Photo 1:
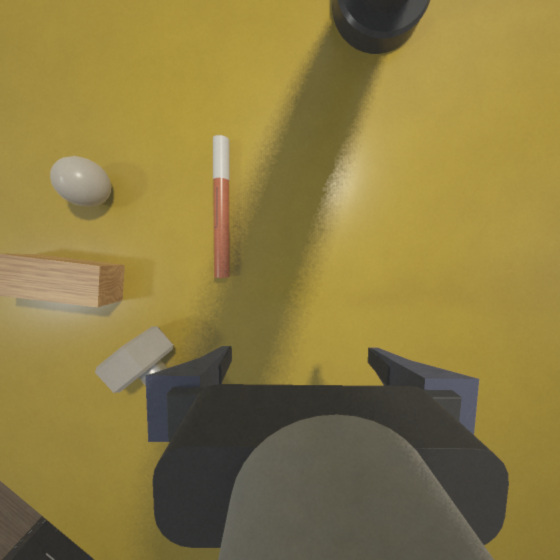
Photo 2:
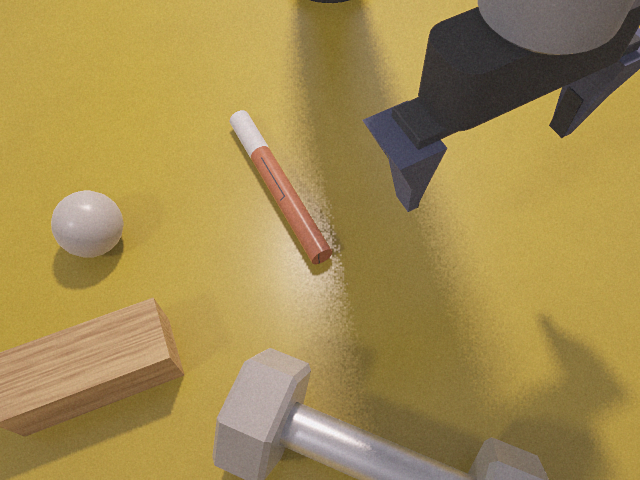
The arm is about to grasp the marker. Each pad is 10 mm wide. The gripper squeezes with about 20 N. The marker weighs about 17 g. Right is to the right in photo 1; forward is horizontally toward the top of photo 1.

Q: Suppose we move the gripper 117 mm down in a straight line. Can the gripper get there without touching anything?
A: No
